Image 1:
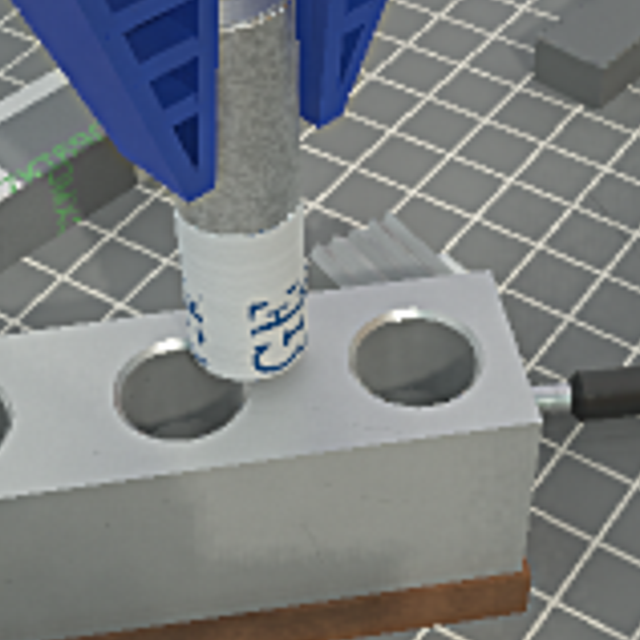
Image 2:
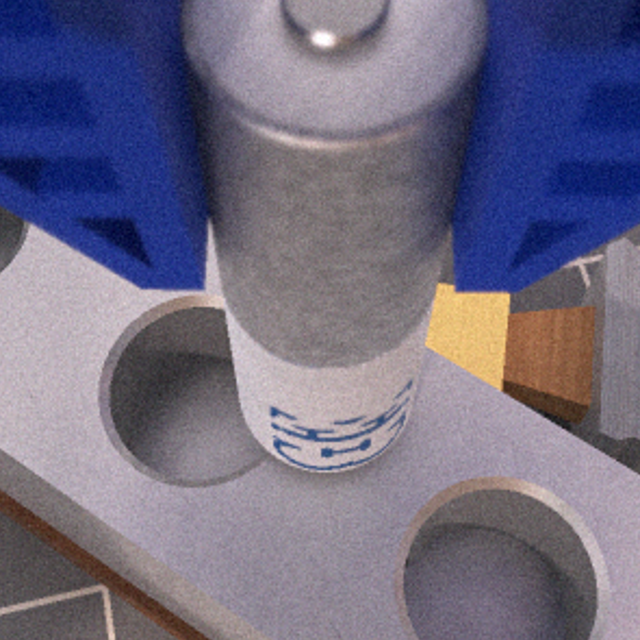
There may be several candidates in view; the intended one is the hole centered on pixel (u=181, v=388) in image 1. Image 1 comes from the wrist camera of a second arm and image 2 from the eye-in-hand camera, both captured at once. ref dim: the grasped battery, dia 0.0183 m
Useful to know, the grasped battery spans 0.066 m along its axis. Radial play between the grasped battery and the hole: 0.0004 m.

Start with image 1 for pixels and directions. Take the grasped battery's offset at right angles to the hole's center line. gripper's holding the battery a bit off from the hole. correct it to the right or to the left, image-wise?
to the left

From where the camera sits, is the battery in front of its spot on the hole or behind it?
behind

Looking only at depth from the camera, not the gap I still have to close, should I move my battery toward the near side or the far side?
Toward the near side.
